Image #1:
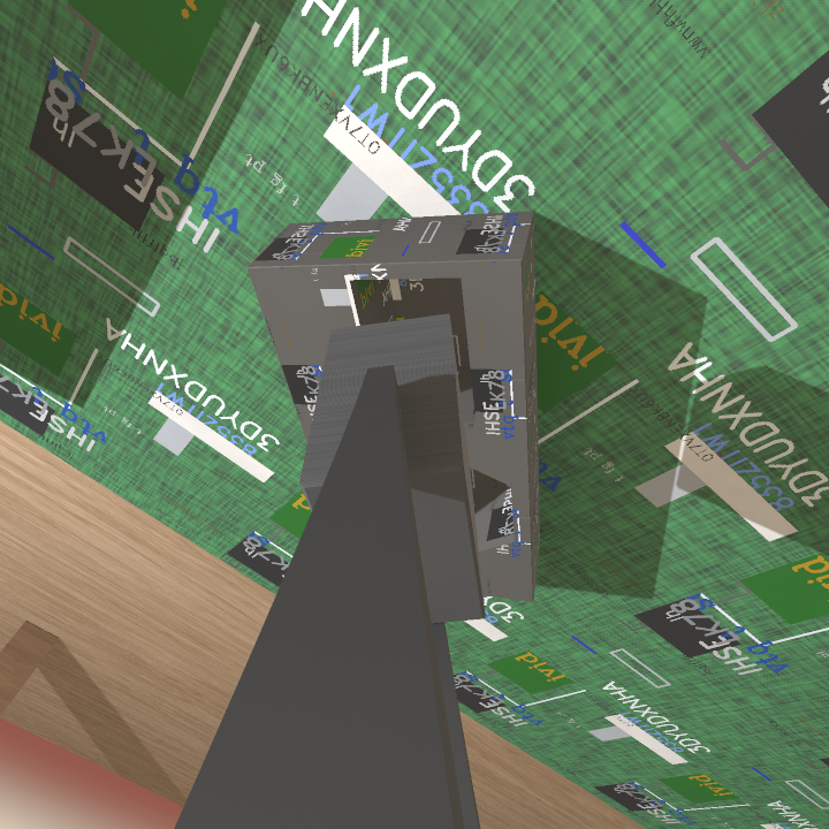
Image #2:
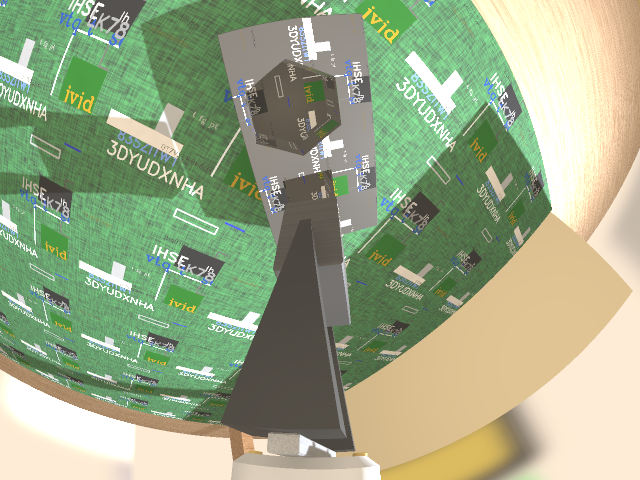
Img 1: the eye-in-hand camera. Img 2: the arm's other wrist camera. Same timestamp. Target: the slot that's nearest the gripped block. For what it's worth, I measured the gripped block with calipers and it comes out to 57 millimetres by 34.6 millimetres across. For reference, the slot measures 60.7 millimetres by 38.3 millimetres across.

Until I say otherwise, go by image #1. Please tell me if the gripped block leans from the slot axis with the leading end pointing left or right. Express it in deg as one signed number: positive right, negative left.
-13

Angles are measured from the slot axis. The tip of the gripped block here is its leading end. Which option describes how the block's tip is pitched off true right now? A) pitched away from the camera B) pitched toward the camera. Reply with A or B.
A

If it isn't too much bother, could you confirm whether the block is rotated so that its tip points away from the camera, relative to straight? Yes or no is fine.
Yes

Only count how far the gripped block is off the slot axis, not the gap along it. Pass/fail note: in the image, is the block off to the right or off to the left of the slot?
Off to the right

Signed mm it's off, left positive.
-2 mm

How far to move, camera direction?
5 mm away from the camera.

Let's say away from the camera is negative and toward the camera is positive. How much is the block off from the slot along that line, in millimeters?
+5 mm
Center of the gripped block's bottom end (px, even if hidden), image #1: [406, 397]
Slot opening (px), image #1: [416, 356]
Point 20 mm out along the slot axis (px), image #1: [402, 389]
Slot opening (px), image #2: [313, 208]
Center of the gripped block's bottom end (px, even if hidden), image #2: [317, 232]
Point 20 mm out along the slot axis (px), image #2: [319, 221]
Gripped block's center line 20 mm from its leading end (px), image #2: [317, 250]
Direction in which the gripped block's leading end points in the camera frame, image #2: [0.00, -0.63, 0.77]
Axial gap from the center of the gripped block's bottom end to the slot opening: 29 mm
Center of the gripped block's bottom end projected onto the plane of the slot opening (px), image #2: [309, 212]
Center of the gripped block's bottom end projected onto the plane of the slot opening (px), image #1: [426, 348]
